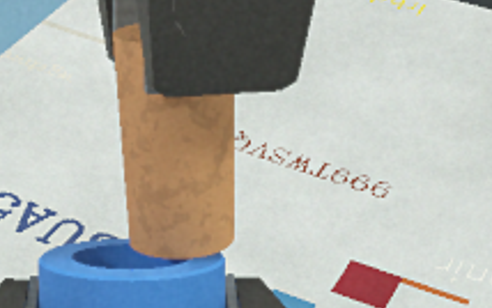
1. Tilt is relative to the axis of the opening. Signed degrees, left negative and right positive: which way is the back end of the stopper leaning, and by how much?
-2.0°
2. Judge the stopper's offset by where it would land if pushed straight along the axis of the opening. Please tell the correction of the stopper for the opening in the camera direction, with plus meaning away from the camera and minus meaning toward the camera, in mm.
-2.1 mm
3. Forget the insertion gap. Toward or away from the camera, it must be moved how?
Toward the camera
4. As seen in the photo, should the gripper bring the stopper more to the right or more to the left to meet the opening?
It should bring it more to the left.
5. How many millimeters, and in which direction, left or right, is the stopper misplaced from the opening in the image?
6.0 mm, right
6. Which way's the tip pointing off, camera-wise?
Away from the camera.
